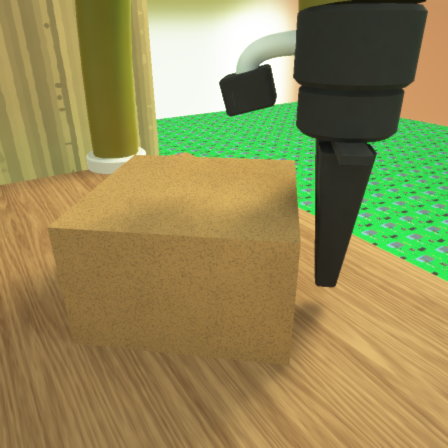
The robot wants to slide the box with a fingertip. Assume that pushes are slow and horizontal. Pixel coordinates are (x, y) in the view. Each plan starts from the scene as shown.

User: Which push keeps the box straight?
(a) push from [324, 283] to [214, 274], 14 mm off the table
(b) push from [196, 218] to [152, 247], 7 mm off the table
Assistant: (a)

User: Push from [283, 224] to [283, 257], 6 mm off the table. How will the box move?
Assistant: It slides, and turns clockwise by about 20° (seen from above).

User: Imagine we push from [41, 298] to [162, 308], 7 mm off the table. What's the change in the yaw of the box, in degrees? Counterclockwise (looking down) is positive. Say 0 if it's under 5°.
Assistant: 14

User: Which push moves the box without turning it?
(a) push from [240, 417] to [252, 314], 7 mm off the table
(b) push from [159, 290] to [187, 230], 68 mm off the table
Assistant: (b)

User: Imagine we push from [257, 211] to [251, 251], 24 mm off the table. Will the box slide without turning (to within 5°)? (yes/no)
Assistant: no

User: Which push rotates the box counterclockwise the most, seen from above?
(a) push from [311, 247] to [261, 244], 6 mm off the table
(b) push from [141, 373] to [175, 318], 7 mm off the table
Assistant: (a)

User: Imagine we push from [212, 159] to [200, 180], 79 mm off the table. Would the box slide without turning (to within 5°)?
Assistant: Yes.

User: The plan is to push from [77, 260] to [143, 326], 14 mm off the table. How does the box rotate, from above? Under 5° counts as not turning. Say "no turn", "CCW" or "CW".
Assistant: CCW
